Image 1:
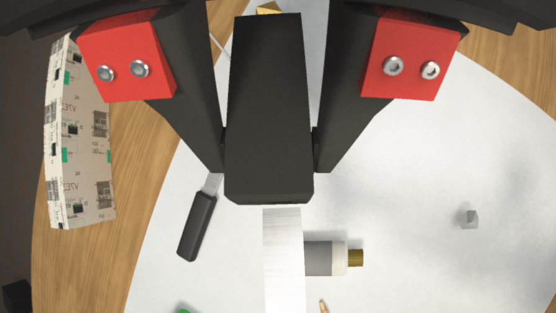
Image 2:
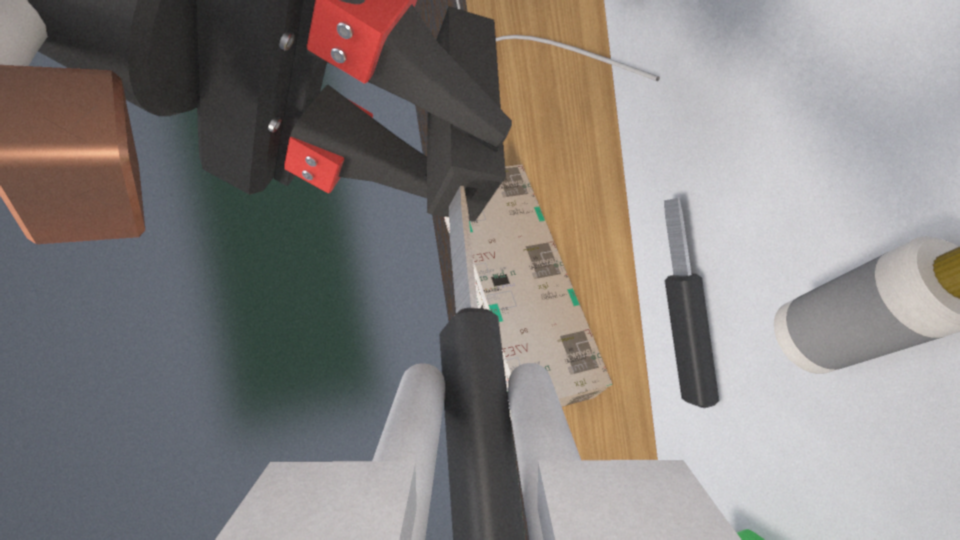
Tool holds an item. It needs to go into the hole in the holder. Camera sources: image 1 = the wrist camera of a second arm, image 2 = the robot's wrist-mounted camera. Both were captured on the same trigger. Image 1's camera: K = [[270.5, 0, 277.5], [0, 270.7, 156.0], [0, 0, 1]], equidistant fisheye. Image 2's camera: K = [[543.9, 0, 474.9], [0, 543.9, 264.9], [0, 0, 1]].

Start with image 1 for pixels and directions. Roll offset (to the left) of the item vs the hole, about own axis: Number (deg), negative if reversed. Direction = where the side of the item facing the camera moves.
+1
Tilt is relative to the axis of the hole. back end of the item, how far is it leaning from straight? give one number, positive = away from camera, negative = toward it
+3°
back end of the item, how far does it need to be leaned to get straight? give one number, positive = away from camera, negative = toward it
-3°
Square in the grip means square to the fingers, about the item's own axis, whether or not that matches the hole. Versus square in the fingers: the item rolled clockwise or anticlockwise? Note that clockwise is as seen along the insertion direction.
clockwise
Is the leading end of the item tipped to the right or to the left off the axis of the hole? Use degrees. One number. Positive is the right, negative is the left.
-1
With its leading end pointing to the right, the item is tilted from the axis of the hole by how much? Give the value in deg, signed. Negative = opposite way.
-1
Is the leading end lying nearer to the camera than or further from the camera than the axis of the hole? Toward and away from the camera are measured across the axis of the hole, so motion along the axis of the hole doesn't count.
nearer
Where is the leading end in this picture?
(281, 207)
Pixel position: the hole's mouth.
(270, 202)
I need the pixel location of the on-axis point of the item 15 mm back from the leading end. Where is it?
(283, 260)
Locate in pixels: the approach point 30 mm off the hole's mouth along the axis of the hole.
(272, 302)
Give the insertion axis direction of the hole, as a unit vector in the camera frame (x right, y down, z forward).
[-0.02, -0.96, 0.28]
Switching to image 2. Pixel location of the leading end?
(456, 196)
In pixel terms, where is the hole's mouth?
(464, 199)
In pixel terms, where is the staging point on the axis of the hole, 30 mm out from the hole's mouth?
(467, 292)
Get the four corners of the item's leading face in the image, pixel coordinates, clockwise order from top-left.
(460, 185), (463, 186), (452, 206), (449, 206)
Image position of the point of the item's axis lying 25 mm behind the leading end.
(463, 274)
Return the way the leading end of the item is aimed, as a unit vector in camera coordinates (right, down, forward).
[-0.09, -0.89, 0.45]
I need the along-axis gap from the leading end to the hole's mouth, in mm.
2.0
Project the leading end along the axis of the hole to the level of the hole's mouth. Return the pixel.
(455, 191)
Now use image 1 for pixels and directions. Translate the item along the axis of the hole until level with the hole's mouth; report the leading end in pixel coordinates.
(281, 200)
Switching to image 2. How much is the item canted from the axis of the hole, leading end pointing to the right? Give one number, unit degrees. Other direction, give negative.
-3
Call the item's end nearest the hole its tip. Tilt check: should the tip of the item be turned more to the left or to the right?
right
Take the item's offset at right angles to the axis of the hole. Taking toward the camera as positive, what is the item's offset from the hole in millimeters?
4.5 mm
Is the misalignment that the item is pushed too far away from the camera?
No
